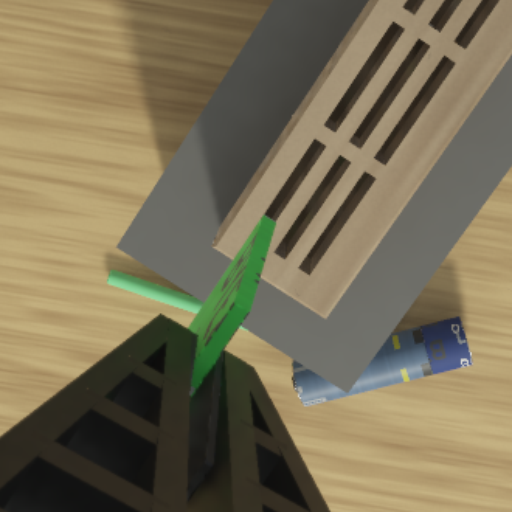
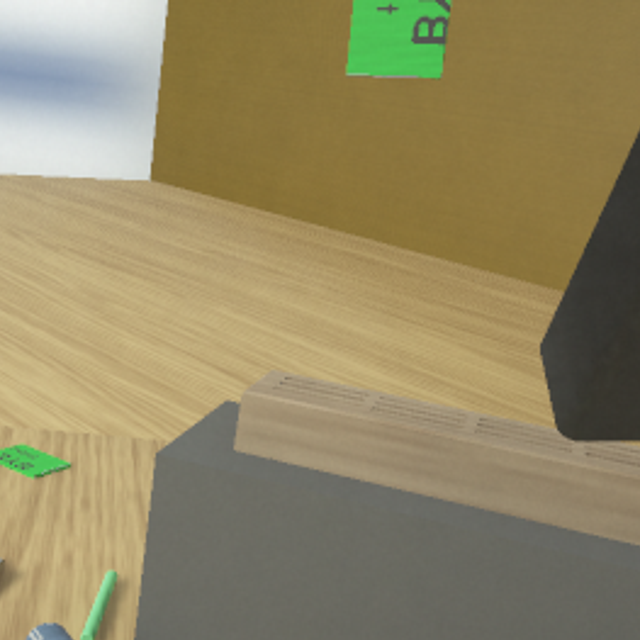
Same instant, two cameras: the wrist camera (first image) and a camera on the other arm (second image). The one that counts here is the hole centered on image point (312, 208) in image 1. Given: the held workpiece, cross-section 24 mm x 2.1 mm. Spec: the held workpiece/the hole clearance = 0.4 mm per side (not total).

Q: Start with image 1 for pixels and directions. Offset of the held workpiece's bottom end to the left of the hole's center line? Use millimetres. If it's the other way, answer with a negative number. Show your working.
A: Leading end at x=224, y=285, hole at x=312, y=208
Gap along the axis ≈ 80.4 mm
Pushed straight in, it lands at x=262, y=170
Its miss has a component of 49.9 px to the left
Scale that way ≈ 4.87 px/mm
Offset = 49.9 / 4.87 = 10.2 mm
Answer: +10.2
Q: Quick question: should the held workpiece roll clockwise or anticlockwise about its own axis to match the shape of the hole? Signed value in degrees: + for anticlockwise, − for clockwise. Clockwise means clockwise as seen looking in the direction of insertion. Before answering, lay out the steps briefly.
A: Across its leading end, its midline runs from x=218, y=281 to x=231, y=289
Matched to the hole, that would run from x=218, y=281 to x=231, y=289
So it's rolled about 0°
Answer: 0
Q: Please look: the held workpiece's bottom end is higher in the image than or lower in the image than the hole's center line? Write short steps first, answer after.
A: Leading end at x=224, y=285, hole at x=312, y=208
Gap along the axis ≈ 80.4 mm
Pushed straight in, it lands at x=262, y=170
Its miss has a component of 36.6 px toward the top of the picture
Scale that way ≈ 4.77 px/mm
Offset = 36.6 / 4.77 = 7.7 mm
Answer: higher
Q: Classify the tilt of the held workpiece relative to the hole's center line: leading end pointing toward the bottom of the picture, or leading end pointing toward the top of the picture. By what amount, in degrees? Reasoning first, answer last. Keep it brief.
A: Leading end at x=224, y=285
20 mm back along its center line: x=203, y=344
If it were straight, that would be at x=209, y=333
The difference has a component of 11.6 px toward the bottom of the picture
At about 7.67 px/mm, that's 11.6 / 7.67 = 1.5 mm
Its tail end leans asin(1.5 / 20) = 4° that way, so its leading end points toward the top of the picture
Answer: up, 4°
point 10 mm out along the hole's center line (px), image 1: x=310, y=219
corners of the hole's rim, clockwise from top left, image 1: x=339, y=154, x=351, y=162, x=285, y=260, x=273, y=252
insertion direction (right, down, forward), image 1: [0.06, -0.25, 0.97]
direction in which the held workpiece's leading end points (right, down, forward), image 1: [0.10, -0.32, 0.94]
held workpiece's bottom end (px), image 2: x=393, y=77
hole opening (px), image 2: x=321, y=391
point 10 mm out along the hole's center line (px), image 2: x=328, y=356
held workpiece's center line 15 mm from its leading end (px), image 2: x=400, y=10
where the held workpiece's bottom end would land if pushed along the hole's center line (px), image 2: x=334, y=382
